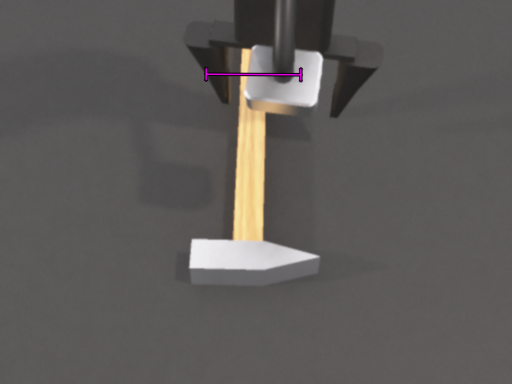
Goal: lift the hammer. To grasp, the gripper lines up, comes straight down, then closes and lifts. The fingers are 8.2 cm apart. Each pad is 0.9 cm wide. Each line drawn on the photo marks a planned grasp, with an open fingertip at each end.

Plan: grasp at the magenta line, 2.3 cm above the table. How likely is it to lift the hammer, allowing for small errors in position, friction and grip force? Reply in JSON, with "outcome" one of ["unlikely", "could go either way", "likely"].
{"outcome": "unlikely"}

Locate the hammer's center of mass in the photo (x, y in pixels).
(244, 240)
